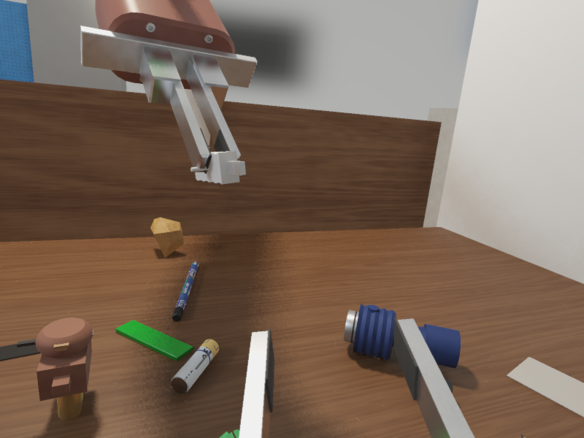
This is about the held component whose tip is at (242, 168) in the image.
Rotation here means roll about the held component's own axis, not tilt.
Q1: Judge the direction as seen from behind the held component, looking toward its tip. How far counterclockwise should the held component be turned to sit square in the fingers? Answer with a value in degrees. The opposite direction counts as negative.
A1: 6
